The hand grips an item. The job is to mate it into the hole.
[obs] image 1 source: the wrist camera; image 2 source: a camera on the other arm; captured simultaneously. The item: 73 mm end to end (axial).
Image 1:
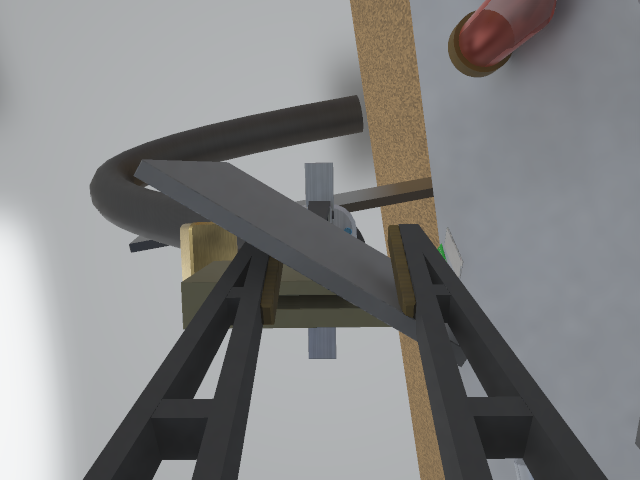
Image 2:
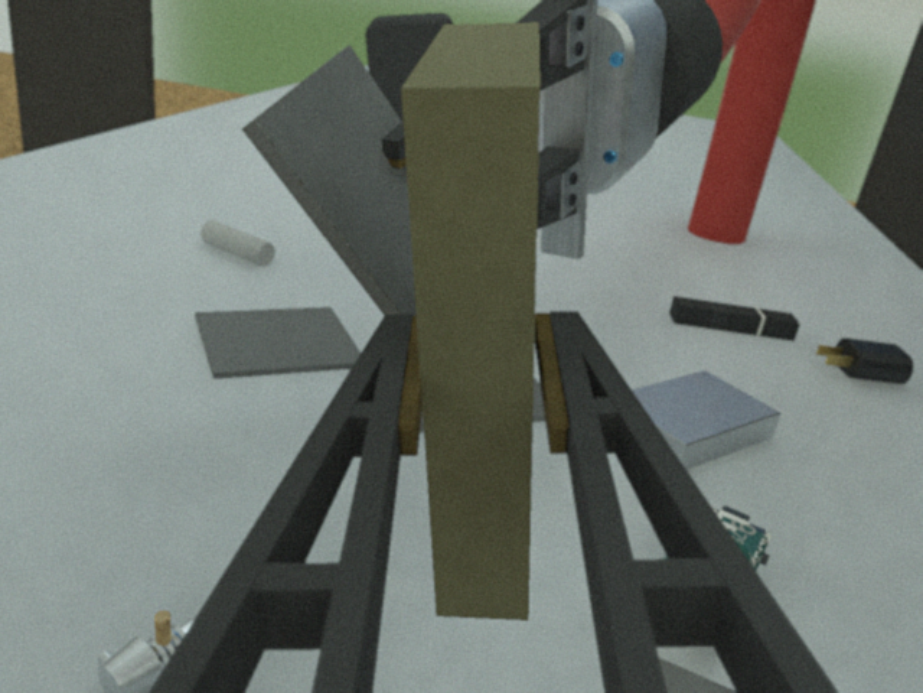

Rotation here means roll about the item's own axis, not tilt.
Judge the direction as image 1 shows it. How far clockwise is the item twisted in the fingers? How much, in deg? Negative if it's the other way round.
31.6
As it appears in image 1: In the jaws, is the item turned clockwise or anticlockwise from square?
Clockwise
